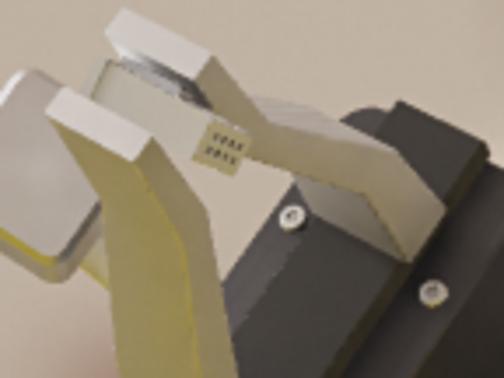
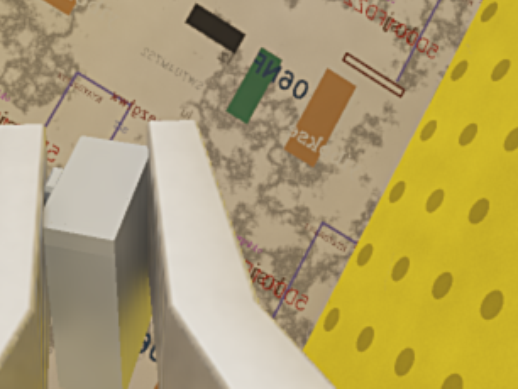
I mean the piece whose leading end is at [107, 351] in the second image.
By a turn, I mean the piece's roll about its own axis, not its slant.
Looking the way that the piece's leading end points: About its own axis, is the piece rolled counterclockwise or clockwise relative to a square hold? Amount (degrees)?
19° clockwise
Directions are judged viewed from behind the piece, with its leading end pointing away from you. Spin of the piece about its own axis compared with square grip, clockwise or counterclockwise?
clockwise
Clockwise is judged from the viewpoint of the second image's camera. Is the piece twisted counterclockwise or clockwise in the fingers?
clockwise
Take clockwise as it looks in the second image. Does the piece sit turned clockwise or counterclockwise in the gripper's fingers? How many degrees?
19° clockwise
